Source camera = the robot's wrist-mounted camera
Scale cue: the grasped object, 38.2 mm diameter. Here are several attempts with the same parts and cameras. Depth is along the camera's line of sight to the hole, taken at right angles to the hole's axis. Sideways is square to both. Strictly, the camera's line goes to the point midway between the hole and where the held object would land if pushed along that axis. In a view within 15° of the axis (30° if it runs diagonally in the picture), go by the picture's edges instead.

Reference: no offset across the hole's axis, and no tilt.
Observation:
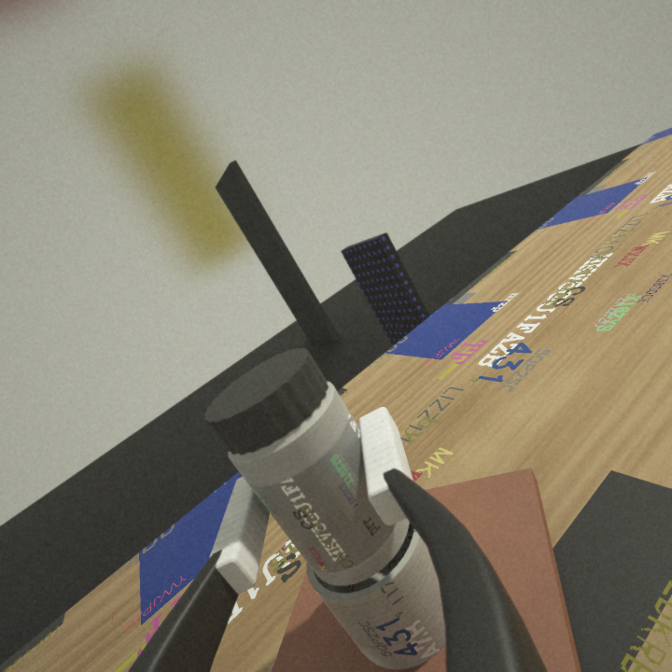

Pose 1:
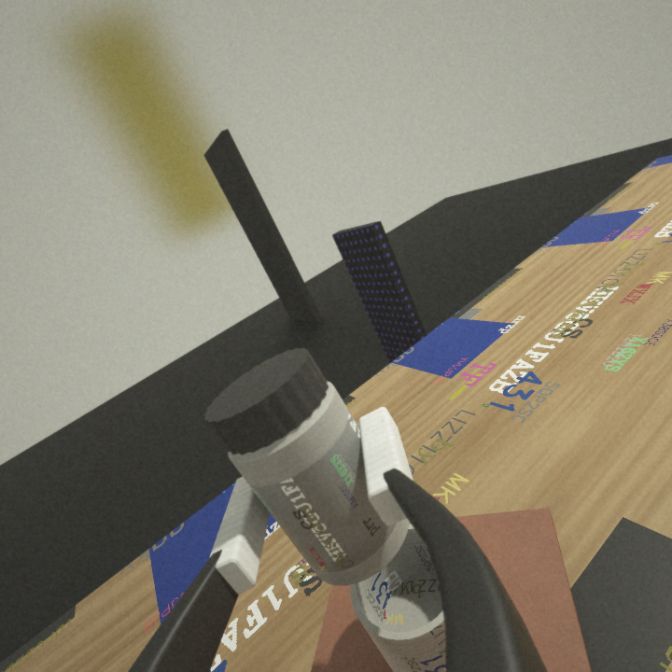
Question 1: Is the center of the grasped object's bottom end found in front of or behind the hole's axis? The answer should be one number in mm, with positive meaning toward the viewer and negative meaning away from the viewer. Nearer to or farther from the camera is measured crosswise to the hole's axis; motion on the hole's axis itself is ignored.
+1.7
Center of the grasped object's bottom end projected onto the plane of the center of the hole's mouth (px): (392, 588)
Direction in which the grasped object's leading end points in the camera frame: [0.49, 0.83, 0.27]

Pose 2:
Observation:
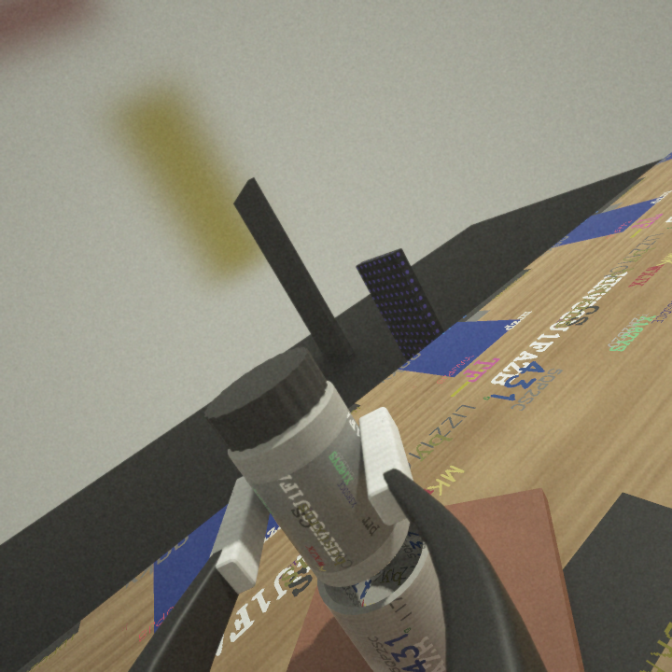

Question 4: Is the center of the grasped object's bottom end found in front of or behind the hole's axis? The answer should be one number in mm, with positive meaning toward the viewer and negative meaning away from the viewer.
+2.3
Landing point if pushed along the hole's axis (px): (373, 556)
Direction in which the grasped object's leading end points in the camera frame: [0.49, 0.84, 0.24]

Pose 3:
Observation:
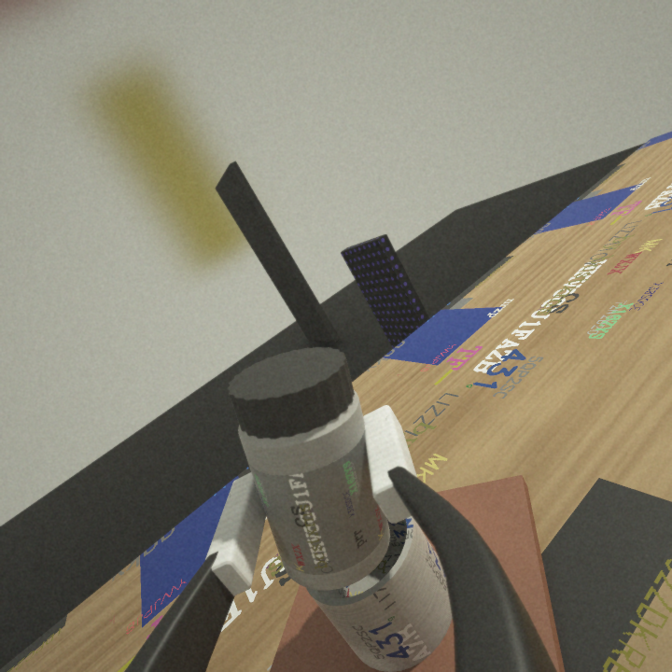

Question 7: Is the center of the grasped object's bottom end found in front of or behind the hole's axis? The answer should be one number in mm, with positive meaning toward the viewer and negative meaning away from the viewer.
+1.2
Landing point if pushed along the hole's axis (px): (344, 556)
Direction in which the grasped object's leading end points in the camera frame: [0.22, 0.93, 0.29]

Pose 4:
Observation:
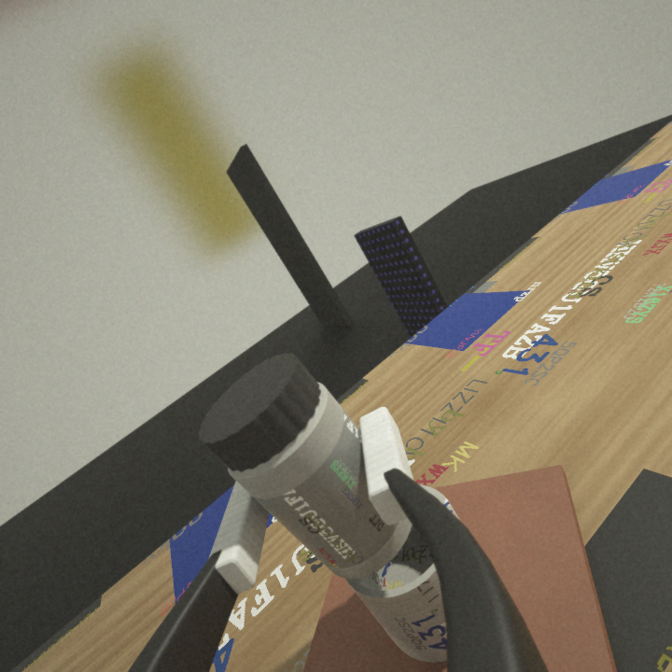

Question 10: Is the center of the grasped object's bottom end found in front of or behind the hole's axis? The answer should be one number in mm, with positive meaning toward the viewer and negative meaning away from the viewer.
-3.2
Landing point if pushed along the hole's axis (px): (378, 539)
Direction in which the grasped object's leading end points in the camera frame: [0.56, 0.75, 0.35]

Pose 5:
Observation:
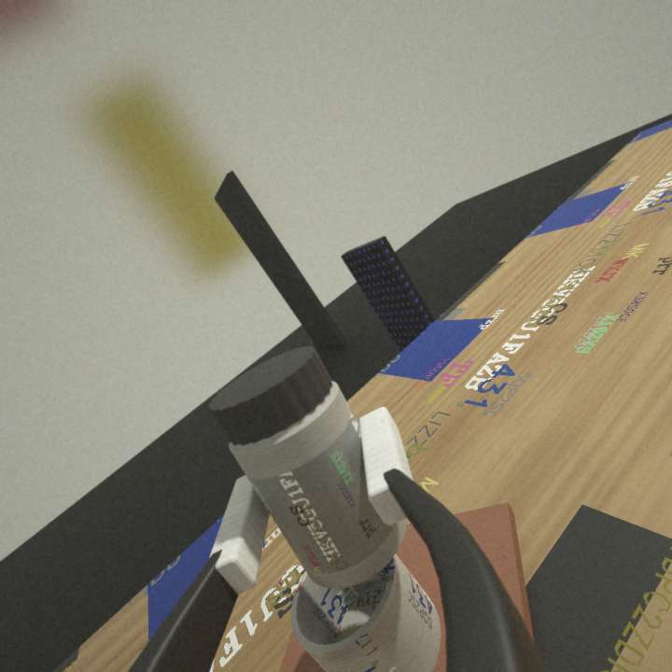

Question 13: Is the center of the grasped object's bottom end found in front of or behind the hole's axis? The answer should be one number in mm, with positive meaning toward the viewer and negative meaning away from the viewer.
+10.6
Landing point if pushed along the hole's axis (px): (381, 572)
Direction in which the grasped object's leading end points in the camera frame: [0.45, 0.87, 0.22]

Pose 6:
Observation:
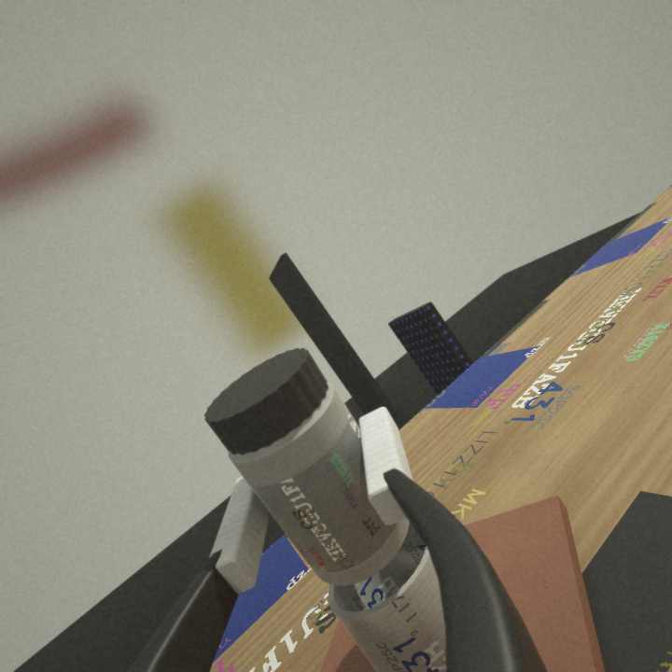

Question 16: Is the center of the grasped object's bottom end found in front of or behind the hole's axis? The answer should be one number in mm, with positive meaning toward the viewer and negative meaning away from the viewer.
+3.8
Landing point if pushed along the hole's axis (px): (382, 565)
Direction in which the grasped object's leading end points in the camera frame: [0.49, 0.83, 0.27]

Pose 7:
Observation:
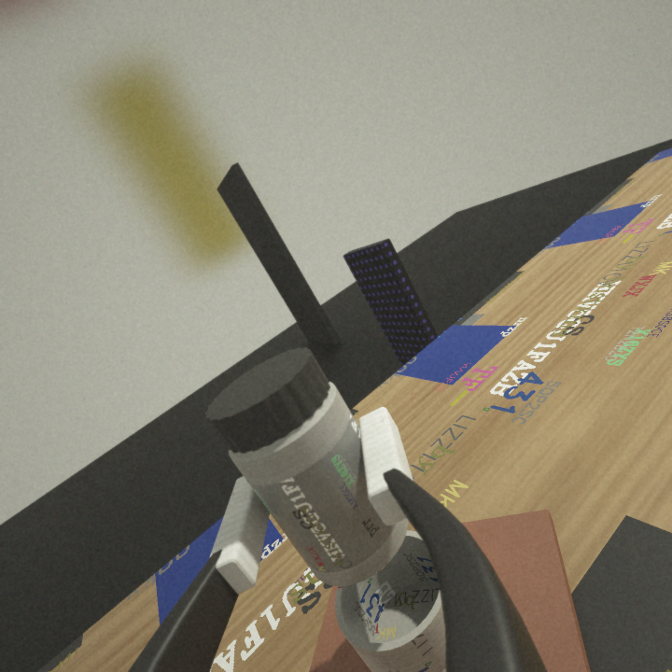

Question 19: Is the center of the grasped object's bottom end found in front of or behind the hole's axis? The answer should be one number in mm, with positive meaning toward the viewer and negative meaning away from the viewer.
-0.3
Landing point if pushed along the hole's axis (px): (389, 581)
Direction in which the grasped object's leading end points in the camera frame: [0.47, 0.84, 0.27]
